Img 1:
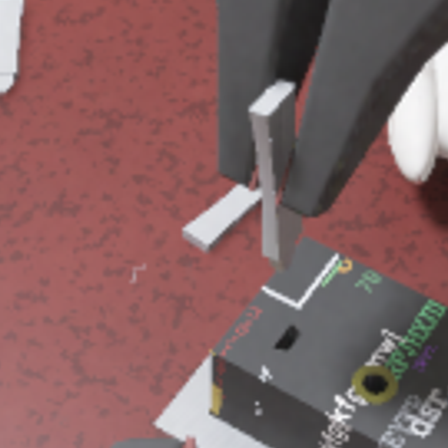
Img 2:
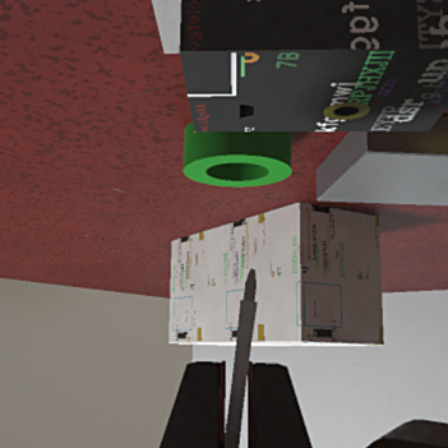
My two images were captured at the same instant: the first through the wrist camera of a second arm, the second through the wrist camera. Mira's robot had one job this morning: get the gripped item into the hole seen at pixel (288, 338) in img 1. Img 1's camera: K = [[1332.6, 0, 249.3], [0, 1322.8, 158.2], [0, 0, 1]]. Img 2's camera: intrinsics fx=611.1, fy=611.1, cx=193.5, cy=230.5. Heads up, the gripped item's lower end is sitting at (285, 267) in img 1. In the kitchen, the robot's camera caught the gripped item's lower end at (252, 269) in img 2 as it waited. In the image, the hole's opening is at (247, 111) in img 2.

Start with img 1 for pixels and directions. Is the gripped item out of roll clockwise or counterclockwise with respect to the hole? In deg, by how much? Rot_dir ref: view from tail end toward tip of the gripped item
0°
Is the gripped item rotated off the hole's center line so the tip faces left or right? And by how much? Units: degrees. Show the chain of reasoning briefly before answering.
Tip at (285, 267)
30 mm back along its center line: (275, 139)
If it were straight, that would be at (295, 146)
The difference has a component of 20.5 px left
At about 6.46 px/mm, that's 20.5 / 6.46 = 3.2 mm
Its tail end leans asin(3.2 / 30) = 6° that way, so its tip points right
Answer: right, 6°
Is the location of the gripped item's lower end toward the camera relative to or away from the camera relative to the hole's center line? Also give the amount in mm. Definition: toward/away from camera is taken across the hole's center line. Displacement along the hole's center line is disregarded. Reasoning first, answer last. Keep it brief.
Img 1: tip at (285, 267), hole at (288, 338)
Img 2: tip at (252, 269), hole at (247, 111)
Let g be the gap along the axis, d the offset away from img 1's camera, and s the offset to the right in img 1
s ≈ -1.8 mm
In img 1 it looks 12.0 mm out along the axis: 0.58 g + 0.81 d = 12.0
In img 2 it looks 29.6 mm out along the axis: 0.92 g - 0.34 d - 0.17 s = 29.6
Solving: g = 29.5 mm, d = -6.3 mm
Answer: toward, 6.3 mm
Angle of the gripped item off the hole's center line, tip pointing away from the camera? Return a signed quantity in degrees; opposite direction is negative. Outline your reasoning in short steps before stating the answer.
If it were straight, the gripped item would be seen about 39° from end-on
It's seen about 42° from end-on
Its tail end leans 42 - 39 = 3° away from the camera, so its tip points toward the camera
Answer: -3
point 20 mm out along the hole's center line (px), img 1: (294, 273)
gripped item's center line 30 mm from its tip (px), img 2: (232, 432)
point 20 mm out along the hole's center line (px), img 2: (246, 214)
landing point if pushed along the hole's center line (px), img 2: (253, 124)
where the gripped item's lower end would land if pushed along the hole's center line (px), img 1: (277, 365)
